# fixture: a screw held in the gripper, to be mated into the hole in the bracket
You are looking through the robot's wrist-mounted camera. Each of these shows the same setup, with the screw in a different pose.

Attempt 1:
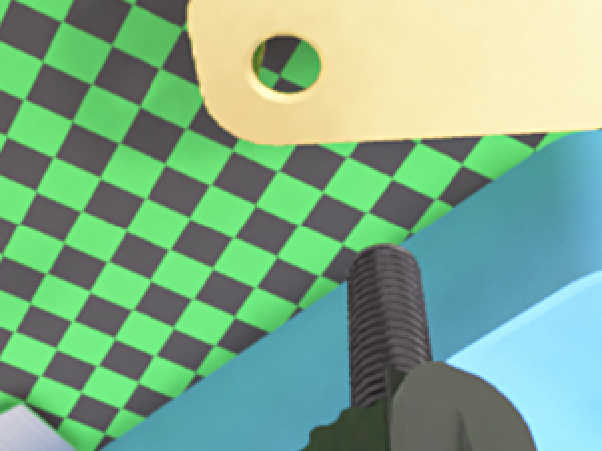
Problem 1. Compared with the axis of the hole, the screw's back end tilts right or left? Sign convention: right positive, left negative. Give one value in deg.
3
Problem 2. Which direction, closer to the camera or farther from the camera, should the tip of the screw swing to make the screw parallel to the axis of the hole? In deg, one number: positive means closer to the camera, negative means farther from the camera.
7
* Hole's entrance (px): (286, 67)
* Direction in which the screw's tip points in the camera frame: [0.00, -0.40, 0.92]

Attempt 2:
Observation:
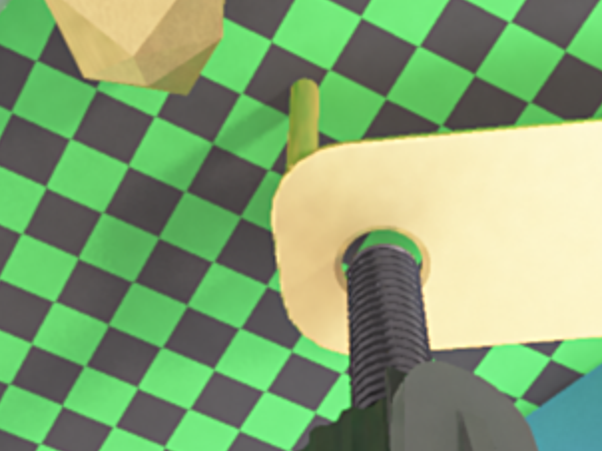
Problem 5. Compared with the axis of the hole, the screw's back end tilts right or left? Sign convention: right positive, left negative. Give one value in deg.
0
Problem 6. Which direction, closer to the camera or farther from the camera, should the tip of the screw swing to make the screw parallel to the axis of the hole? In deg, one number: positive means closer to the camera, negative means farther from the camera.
0
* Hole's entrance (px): (382, 266)
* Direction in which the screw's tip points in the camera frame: [0.00, -0.40, 0.92]

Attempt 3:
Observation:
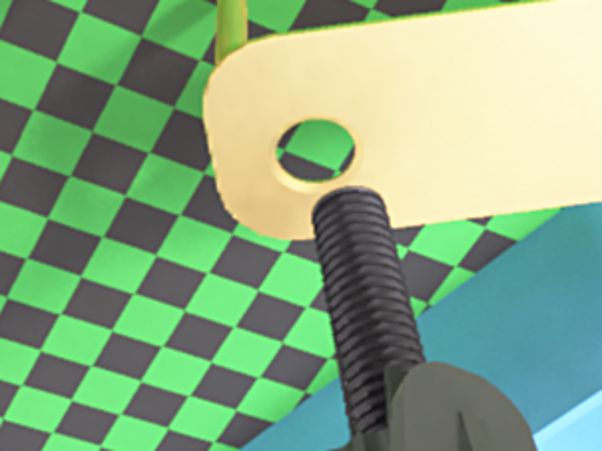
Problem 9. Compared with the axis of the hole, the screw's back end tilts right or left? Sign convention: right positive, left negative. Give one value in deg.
4
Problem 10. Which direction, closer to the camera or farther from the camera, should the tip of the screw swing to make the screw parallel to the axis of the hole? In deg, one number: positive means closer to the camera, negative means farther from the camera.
-9
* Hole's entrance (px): (316, 154)
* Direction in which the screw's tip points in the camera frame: [-0.15, -0.63, 0.76]

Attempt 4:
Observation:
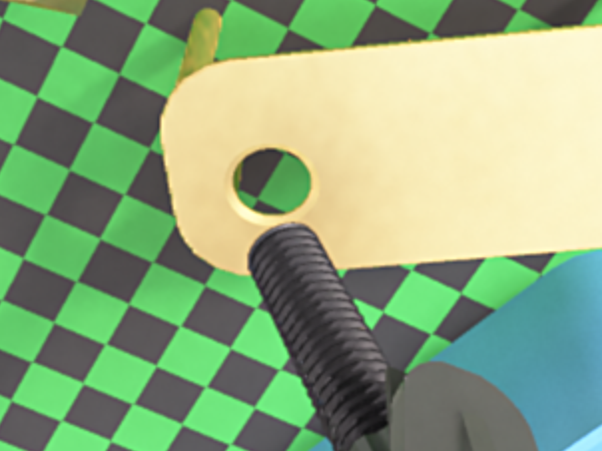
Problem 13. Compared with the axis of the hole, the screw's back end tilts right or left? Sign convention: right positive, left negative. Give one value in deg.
23
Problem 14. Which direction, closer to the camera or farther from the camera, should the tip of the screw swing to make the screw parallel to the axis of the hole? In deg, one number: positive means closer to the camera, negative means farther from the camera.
-8
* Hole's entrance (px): (271, 185)
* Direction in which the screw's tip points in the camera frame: [-0.37, -0.51, 0.78]

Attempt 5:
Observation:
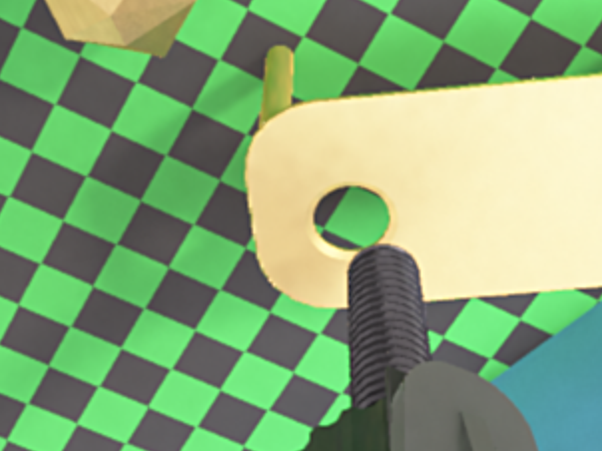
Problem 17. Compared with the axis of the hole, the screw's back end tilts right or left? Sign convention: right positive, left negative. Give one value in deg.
0
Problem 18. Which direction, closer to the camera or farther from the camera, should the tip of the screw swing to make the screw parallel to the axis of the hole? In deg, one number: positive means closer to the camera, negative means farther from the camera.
0
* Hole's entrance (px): (351, 221)
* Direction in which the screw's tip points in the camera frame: [0.00, -0.40, 0.92]

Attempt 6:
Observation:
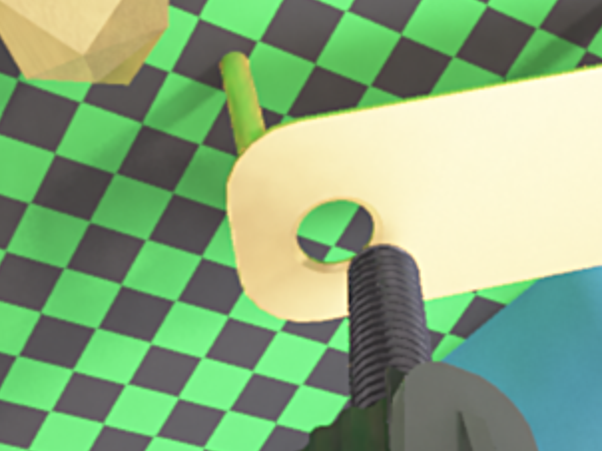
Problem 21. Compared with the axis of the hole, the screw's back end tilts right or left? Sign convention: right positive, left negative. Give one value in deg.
-9
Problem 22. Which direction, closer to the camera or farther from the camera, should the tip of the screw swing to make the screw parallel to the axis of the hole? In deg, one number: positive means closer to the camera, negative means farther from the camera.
7
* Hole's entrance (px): (336, 235)
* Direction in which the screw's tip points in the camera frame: [0.00, -0.40, 0.92]

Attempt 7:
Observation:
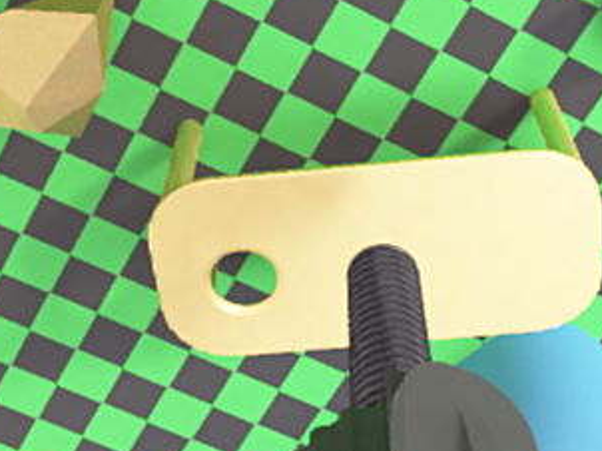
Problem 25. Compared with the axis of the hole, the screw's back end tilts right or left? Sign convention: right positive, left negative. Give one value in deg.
0
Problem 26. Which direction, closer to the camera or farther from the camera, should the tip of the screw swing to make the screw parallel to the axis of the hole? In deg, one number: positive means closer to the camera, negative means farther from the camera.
0
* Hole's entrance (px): (243, 281)
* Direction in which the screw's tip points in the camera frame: [0.00, -0.40, 0.92]

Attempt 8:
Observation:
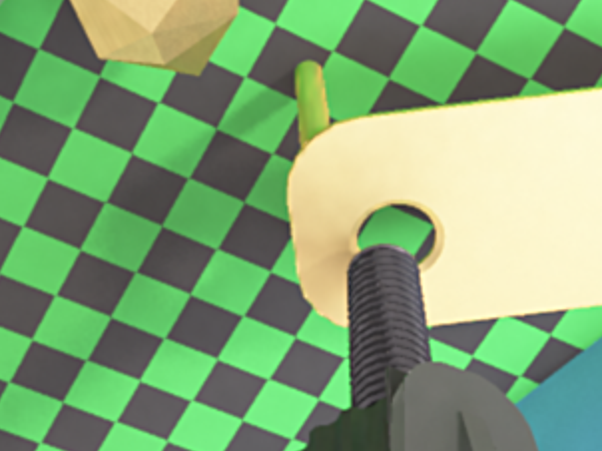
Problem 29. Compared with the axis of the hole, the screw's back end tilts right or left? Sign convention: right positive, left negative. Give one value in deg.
-3
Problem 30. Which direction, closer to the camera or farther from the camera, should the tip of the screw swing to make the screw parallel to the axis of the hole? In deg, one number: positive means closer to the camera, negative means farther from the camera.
0
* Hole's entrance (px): (397, 240)
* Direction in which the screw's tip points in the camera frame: [0.00, -0.40, 0.92]
